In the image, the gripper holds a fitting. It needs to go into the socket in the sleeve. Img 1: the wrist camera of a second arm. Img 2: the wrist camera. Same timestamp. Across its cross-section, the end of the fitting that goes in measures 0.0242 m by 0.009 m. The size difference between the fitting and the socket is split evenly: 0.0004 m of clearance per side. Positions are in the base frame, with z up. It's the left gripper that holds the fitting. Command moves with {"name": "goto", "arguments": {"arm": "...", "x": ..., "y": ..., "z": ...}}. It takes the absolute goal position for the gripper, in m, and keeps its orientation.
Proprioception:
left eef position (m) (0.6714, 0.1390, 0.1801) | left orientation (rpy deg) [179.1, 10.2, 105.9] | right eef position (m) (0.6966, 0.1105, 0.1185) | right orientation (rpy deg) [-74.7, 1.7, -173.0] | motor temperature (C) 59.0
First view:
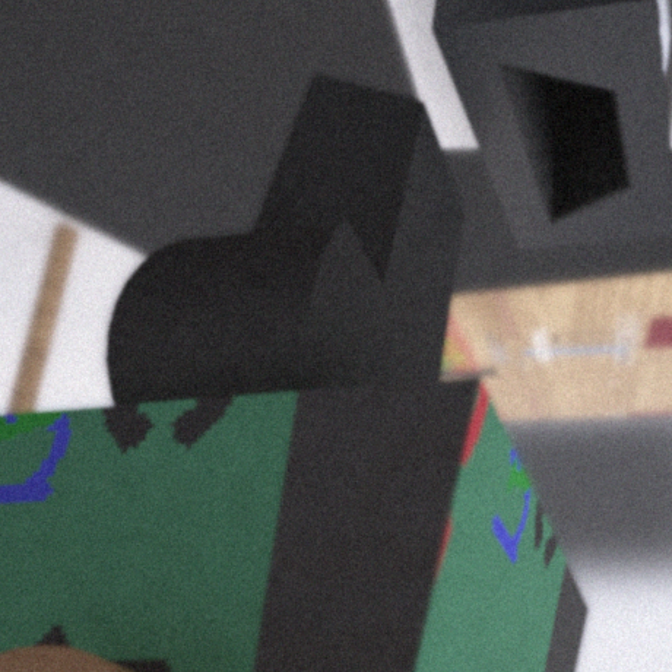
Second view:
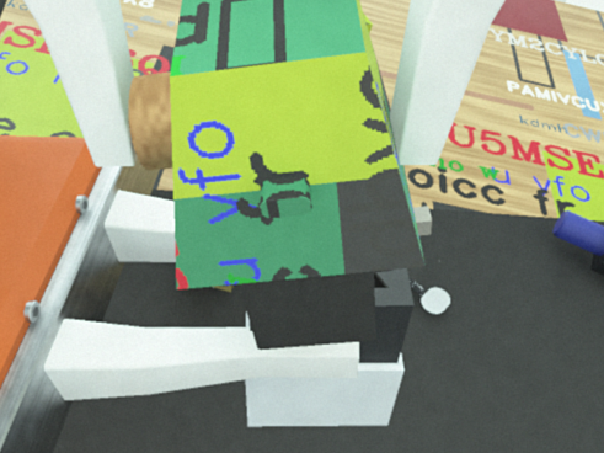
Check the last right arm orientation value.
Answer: [-74.7, 1.7, -173.0]
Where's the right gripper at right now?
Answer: (0.6966, 0.1105, 0.1185)
